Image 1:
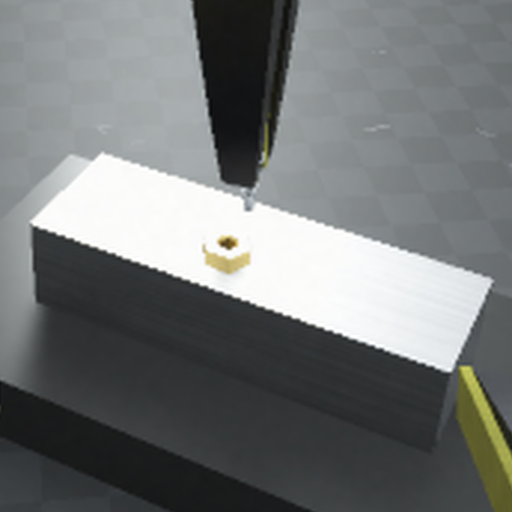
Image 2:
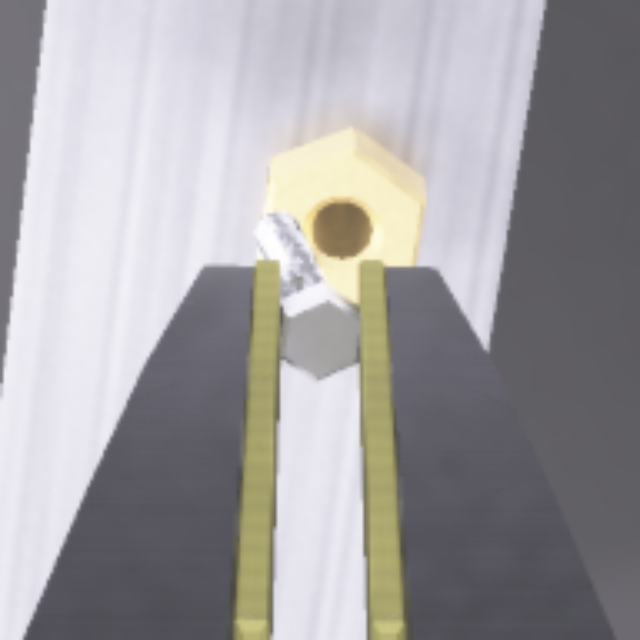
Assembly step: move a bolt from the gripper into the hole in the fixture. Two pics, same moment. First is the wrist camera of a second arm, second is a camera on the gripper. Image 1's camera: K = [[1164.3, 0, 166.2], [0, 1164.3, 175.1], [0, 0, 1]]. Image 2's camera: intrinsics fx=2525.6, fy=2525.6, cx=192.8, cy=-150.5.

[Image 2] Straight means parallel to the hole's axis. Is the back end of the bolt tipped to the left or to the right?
right
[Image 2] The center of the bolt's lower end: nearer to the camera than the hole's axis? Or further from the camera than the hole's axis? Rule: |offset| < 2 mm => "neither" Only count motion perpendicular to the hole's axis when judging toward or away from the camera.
Nearer
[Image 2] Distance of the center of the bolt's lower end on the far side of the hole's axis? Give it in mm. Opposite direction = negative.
-3
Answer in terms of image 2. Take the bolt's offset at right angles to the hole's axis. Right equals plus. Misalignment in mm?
-4 mm
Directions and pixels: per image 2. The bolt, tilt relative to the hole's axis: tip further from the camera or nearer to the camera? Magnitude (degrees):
2° further
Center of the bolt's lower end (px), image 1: (248, 208)
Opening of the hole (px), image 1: (227, 242)
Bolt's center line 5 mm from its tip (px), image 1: (249, 192)
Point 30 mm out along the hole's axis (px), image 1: (235, 130)
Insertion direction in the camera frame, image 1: [-0.02, 0.81, 0.58]
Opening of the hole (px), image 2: (342, 234)
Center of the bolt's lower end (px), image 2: (277, 232)
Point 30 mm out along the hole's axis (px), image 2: (346, 443)
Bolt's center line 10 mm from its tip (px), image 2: (302, 290)
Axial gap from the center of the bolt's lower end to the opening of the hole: 7 mm
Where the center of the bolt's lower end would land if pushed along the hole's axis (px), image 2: (279, 189)
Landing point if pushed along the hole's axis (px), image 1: (246, 234)
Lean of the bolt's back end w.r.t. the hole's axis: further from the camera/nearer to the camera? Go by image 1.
Nearer
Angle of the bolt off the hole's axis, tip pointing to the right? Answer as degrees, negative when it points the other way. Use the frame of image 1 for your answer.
0
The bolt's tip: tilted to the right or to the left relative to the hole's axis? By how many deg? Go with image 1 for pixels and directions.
0°
